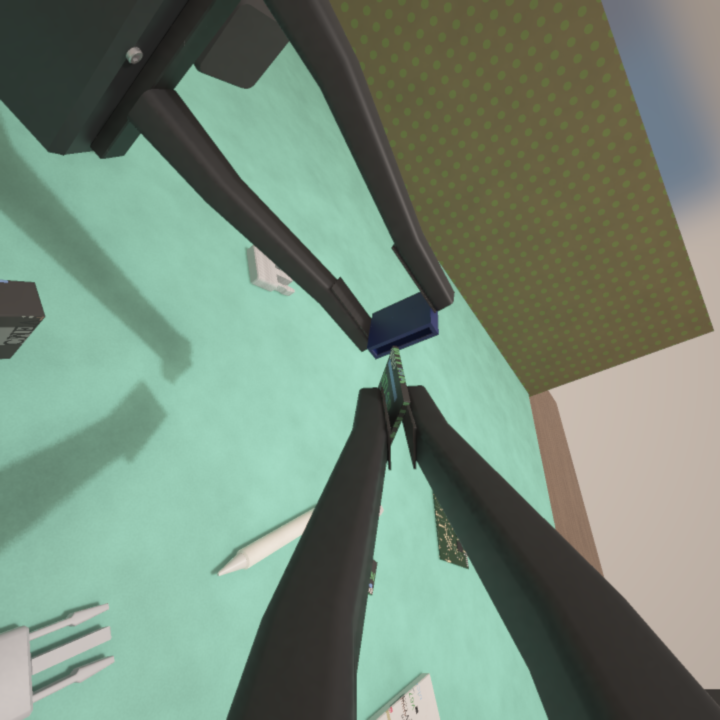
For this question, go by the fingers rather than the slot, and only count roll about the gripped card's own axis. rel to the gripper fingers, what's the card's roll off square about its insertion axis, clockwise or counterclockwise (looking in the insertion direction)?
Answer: clockwise
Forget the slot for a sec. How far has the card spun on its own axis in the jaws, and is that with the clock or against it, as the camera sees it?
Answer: 18 degrees with the clock
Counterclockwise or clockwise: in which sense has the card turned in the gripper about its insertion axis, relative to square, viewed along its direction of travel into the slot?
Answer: Clockwise
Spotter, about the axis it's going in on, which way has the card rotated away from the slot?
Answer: Counterclockwise
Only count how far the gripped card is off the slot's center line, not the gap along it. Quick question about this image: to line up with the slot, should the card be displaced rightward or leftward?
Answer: It should be displaced rightward.
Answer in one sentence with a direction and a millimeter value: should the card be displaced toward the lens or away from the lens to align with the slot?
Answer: It should be displaced 3.8 mm toward the lens.
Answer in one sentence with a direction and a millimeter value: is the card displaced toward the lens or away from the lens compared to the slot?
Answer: It is displaced 3.8 mm away from the lens.
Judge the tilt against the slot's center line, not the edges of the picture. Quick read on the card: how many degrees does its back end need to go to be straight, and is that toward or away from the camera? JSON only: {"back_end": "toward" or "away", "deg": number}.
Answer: {"back_end": "away", "deg": 11}
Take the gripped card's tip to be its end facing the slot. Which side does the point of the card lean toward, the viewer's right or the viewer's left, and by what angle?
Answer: The viewer's left, 8°
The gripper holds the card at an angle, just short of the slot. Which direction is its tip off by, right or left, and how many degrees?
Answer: Left, 8 degrees
